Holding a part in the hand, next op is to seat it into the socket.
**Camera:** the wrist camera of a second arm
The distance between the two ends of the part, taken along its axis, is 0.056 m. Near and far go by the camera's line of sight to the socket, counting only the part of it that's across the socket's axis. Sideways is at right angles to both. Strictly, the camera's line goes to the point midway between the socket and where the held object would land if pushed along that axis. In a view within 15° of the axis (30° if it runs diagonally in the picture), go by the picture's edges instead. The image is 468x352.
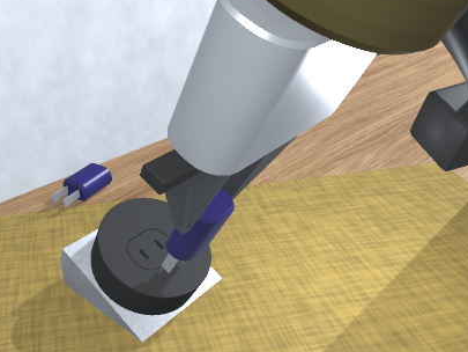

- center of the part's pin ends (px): (172, 263)
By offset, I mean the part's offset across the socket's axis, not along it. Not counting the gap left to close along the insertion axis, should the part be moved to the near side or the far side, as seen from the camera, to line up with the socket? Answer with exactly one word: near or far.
far
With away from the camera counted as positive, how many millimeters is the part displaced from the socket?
-3.6 mm
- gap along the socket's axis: 2.7 mm
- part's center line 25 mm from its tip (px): (189, 239)
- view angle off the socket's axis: 38°
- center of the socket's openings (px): (151, 248)
